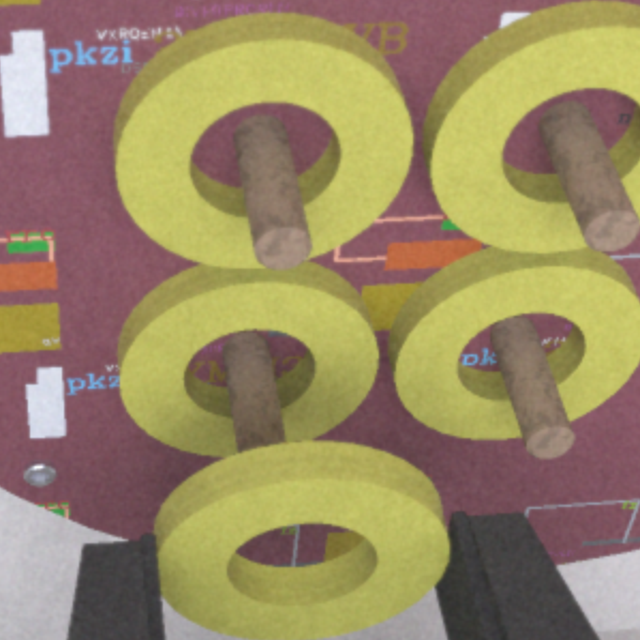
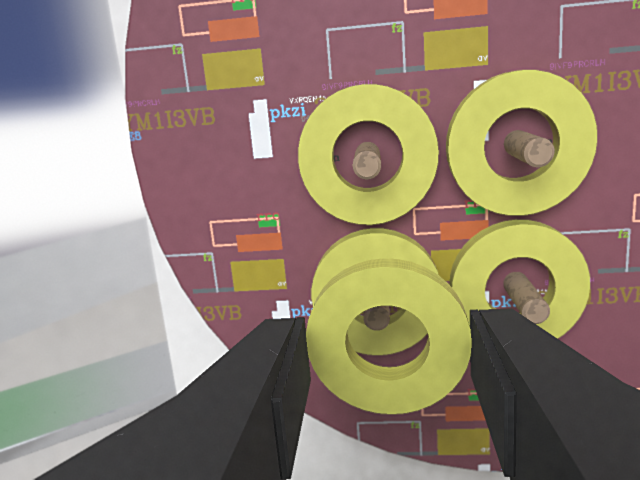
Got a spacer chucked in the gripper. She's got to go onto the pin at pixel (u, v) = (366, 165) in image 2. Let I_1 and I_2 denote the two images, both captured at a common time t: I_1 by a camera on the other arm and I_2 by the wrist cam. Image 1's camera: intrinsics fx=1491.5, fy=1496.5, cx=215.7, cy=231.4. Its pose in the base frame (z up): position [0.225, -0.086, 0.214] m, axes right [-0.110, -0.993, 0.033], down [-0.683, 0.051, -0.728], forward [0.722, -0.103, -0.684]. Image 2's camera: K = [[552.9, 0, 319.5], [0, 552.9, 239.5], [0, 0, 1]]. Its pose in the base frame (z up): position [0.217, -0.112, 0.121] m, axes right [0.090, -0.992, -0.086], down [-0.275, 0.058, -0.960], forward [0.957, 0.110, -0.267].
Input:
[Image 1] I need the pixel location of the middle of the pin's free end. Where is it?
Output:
(284, 253)
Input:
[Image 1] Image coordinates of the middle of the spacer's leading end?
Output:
(297, 527)
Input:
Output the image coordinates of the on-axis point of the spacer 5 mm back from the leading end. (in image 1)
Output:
(302, 563)
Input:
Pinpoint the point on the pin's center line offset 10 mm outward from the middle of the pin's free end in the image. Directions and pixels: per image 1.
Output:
(298, 320)
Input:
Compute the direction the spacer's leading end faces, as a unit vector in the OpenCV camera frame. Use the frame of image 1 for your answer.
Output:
[-0.06, -0.71, 0.70]
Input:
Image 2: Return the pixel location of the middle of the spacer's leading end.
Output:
(387, 331)
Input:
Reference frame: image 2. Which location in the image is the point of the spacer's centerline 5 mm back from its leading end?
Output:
(387, 343)
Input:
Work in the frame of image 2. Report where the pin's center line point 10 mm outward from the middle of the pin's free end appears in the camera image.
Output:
(366, 172)
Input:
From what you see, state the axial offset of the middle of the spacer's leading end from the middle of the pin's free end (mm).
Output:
10.6
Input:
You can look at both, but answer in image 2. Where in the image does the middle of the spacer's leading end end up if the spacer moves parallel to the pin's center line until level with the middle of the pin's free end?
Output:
(386, 312)
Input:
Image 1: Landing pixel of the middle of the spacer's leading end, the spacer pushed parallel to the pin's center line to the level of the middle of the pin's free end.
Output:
(285, 455)
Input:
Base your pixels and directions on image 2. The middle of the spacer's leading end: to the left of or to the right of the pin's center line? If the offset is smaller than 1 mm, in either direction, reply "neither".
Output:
right
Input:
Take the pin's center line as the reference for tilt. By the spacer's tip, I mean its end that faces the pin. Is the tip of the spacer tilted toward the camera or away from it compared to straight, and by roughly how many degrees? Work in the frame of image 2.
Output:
Toward the camera, 2.1°
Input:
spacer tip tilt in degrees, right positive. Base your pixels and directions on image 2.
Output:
2.7
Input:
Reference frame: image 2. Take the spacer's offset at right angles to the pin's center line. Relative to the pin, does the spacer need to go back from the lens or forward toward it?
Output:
Forward toward the lens, 35.0 mm.
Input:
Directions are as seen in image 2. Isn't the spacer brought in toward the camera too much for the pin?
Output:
No
